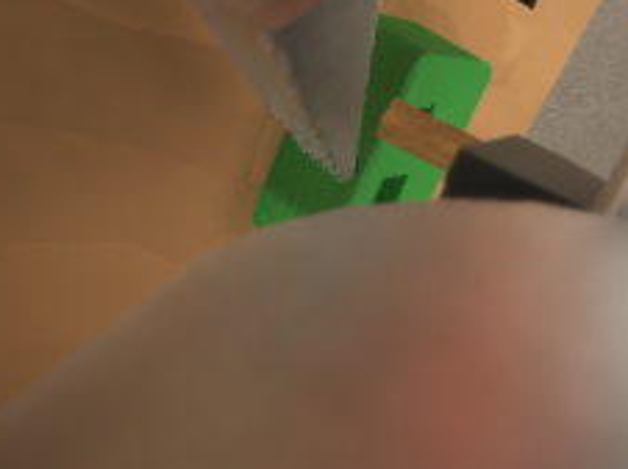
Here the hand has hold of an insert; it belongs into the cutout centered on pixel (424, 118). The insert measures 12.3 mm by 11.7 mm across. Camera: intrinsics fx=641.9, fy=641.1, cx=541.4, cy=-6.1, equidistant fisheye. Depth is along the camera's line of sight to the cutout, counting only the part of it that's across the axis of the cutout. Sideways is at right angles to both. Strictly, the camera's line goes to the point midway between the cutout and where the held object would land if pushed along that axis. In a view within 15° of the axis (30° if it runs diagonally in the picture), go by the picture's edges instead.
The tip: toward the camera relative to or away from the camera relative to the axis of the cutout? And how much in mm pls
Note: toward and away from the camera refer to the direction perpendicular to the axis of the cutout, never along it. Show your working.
Tip at [386, 116], cutout at [424, 118]
Gap along the axis ≈ 2.6 mm
Pushed straight in, it lands at [379, 111]
Its miss has a component of 41.2 px toward the camera
Scale that way ≈ 1.5 px/mm
Offset = 41.2 / 1.5 = 27.5 mm
Final answer: 27.5 mm toward

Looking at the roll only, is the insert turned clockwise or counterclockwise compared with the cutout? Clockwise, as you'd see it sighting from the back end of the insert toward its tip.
Counterclockwise

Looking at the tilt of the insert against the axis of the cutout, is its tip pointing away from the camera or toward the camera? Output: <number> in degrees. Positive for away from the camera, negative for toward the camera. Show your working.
If it were straight, the insert would be seen about 62° from end-on
It's seen about 80° from end-on
Its back end leans 80 - 62 = 18° away from the camera, so its tip points toward the camera
Final answer: -18

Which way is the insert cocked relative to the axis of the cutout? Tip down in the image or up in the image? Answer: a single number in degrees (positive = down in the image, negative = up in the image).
7
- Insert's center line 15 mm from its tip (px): [434, 140]
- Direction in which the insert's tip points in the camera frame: [-0.90, -0.43, 0.04]
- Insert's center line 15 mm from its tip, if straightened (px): [427, 143]
